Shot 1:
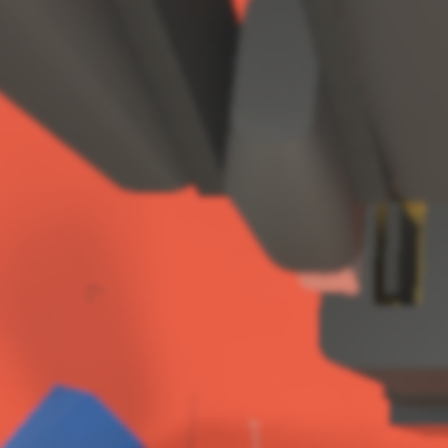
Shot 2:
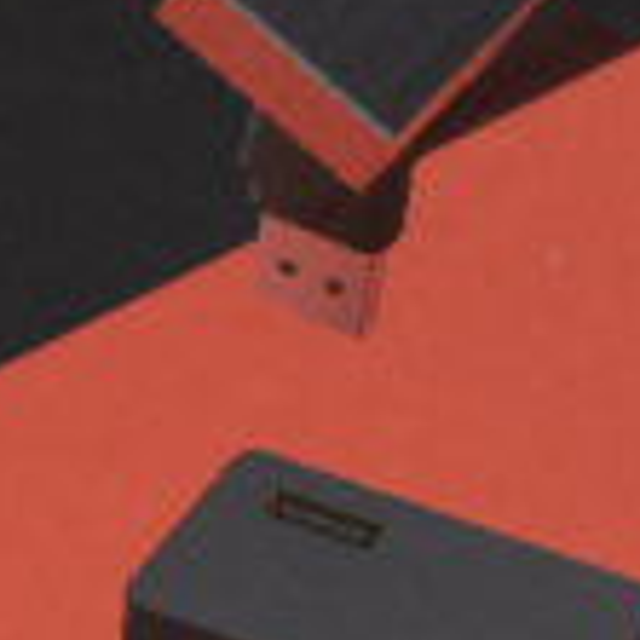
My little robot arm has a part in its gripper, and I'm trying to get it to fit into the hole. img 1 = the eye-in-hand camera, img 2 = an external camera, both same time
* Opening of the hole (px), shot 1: (399, 245)
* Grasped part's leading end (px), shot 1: (338, 221)
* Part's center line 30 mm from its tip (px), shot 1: (283, 77)
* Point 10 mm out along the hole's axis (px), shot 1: (378, 224)
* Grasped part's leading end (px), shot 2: (316, 307)
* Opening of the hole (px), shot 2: (321, 520)
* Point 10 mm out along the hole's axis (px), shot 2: (330, 441)
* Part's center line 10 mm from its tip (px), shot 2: (325, 231)
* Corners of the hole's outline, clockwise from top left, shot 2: (277, 488), (386, 526), (367, 552), (256, 513)
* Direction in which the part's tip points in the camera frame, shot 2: [-0.15, 0.64, 0.76]
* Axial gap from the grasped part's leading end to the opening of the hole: 25.1 mm
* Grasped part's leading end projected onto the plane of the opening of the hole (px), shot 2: (294, 510)
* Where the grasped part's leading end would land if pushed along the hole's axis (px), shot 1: (397, 275)
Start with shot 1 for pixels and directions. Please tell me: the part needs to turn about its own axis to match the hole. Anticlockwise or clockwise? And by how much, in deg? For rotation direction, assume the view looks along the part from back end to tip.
Anticlockwise, 2°
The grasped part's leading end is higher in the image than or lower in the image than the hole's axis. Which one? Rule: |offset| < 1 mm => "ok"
Lower
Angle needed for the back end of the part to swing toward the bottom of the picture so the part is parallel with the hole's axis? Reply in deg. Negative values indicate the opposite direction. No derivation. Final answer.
3
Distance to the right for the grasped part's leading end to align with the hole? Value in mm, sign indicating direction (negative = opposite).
0.0
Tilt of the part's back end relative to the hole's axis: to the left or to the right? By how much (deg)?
Right, 8°
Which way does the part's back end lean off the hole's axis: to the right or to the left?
Right
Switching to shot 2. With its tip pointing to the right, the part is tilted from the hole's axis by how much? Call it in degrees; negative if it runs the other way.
-1
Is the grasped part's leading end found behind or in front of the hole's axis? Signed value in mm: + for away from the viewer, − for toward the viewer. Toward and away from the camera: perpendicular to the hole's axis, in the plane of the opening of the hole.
1.1
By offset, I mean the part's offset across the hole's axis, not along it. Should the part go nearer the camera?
Yes
